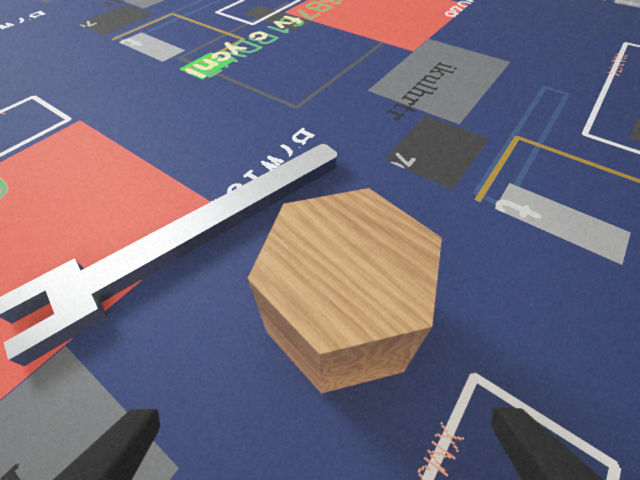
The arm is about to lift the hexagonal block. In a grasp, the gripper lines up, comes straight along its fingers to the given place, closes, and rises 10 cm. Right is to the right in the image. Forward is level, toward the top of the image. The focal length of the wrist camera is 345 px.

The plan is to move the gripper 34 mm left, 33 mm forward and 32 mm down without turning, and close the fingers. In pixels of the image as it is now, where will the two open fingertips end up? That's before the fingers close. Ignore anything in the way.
(127, 337) and (345, 335)

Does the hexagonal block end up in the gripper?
No

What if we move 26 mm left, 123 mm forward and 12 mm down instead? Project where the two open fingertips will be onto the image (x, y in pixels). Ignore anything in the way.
(185, 146) and (355, 144)

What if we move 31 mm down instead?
(195, 435) and (455, 434)

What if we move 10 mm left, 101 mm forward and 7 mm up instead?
(197, 142) and (401, 140)
